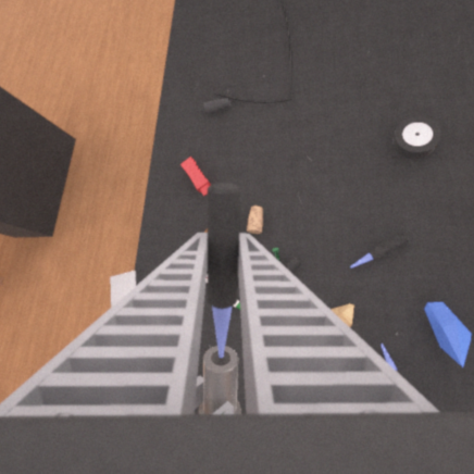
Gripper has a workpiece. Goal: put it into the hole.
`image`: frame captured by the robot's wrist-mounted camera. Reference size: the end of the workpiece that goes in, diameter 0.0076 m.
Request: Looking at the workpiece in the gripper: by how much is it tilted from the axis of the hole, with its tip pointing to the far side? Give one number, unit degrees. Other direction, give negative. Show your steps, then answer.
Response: If it were straight, the workpiece would be seen about 46° from end-on
It's seen about 46° from end-on
Its tail end leans 46 - 46 = 0°
Answer: 0
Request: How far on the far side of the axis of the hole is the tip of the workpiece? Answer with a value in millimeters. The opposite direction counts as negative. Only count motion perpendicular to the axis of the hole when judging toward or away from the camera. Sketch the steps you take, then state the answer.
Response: Tip at (221, 356), hole at (220, 357)
Gap along the axis ≈ 4.7 mm
Pushed straight in, it lands at (220, 365)
Its miss has a component of 8.0 px to the near side
Scale that way ≈ 1.97 px/mm
Offset = 8.0 / 1.97 = 4.1 mm
Answer: -4.1
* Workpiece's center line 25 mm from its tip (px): (222, 301)
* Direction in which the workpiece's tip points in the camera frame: [-0.03, 0.94, 0.33]
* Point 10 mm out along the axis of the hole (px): (221, 337)
